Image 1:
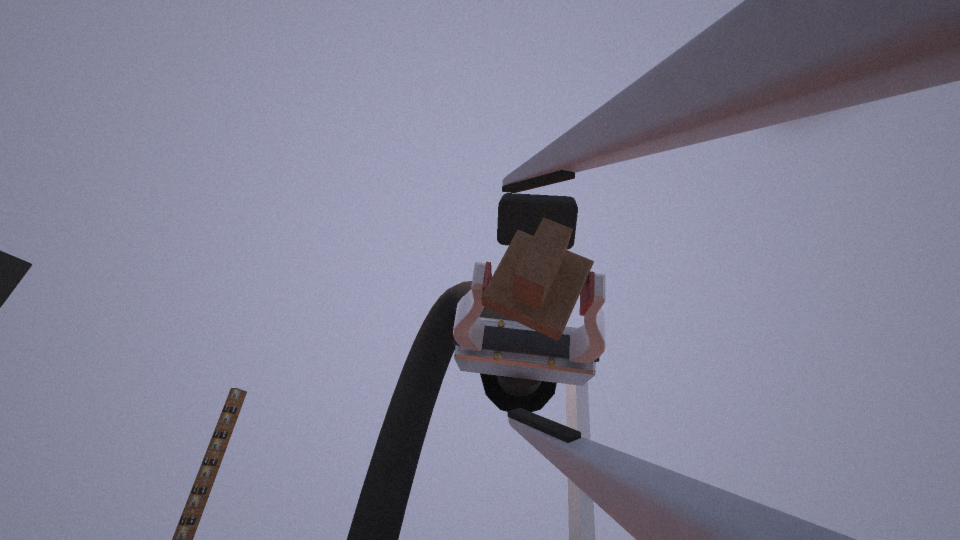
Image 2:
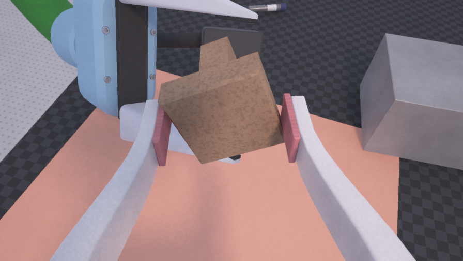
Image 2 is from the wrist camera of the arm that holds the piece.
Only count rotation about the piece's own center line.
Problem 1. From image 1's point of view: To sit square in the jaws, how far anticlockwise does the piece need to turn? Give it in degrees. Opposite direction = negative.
+19.8

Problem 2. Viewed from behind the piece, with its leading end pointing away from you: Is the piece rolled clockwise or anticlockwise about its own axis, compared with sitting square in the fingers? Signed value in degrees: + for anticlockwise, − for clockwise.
+19.8

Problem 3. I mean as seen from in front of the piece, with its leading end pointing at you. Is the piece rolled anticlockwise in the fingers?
No
